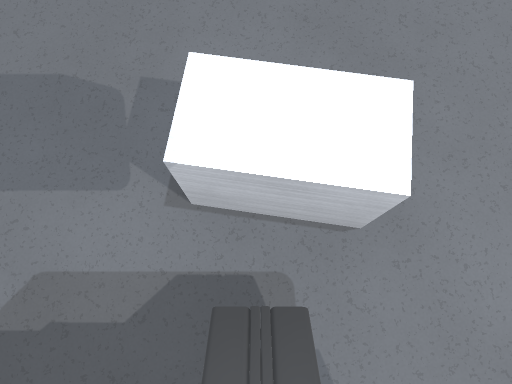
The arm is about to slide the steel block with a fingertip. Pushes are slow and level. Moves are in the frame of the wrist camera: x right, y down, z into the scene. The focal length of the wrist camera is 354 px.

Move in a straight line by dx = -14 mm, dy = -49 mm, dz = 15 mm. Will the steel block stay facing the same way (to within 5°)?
No.

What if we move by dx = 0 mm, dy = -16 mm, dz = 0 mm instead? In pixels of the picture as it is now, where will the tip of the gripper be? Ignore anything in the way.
[259, 250]
